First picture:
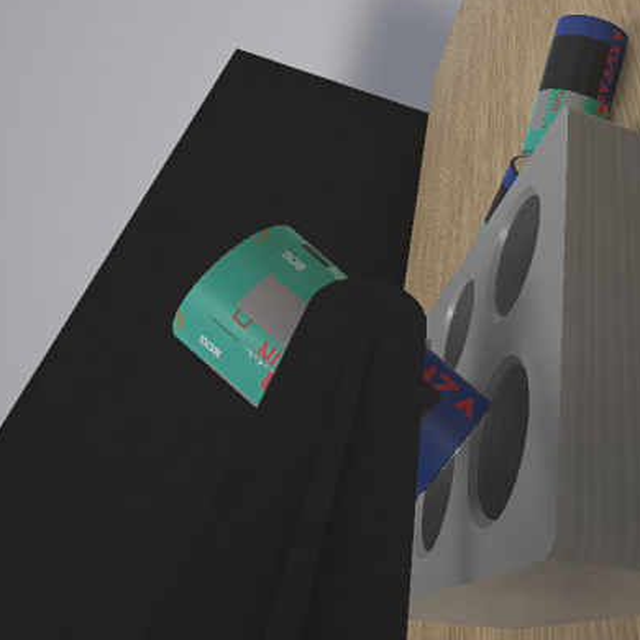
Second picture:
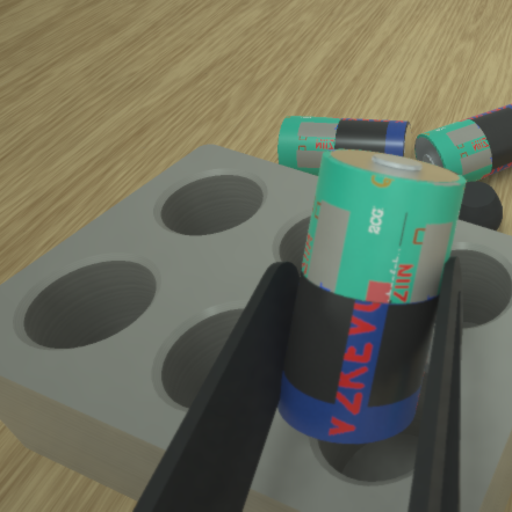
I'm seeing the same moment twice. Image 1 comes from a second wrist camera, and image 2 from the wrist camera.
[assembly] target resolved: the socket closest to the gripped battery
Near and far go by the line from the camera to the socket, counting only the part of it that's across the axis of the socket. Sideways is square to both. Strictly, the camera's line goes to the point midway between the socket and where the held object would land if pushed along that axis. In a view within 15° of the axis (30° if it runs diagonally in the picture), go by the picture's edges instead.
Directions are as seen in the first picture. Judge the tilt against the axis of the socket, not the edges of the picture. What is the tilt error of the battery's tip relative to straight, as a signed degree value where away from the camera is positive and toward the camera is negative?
-11°

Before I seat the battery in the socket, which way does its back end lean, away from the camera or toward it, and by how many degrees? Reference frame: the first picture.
Away from the camera, by 11 degrees.

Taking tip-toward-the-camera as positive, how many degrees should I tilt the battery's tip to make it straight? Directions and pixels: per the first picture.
-11 degrees

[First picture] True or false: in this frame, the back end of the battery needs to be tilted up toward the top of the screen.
False

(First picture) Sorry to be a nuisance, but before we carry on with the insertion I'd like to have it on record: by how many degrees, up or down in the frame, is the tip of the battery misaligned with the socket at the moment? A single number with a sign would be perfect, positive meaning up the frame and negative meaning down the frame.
-29°

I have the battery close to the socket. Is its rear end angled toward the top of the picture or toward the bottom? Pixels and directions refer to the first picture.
Top

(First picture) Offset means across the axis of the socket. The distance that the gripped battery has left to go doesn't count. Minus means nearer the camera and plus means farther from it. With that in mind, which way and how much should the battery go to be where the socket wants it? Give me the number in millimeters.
-3 mm

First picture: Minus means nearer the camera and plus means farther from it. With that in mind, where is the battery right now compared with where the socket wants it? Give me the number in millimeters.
+3 mm

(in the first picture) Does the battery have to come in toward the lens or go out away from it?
in

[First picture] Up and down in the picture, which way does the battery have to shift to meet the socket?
Up

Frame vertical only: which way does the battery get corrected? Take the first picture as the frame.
Toward the top

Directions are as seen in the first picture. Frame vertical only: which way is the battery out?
Toward the bottom
